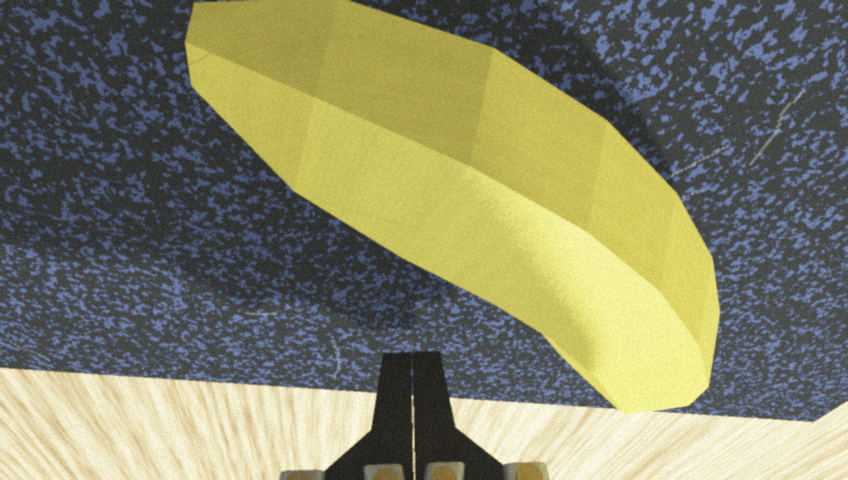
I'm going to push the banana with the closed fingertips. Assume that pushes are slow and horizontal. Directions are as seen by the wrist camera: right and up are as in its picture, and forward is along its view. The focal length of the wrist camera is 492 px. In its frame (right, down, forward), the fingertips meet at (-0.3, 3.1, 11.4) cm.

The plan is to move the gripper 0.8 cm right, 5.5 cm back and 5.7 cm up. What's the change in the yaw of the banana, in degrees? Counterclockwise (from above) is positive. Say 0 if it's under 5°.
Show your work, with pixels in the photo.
The push goes from (412, 372) to (465, 22).
In the photo, it goes mostly up.
The center of mass is at (555, 255).
The push's line passes left of the center of mass.
Pushing up, left of the center of mass, turns it clockwise.
Answer: -32
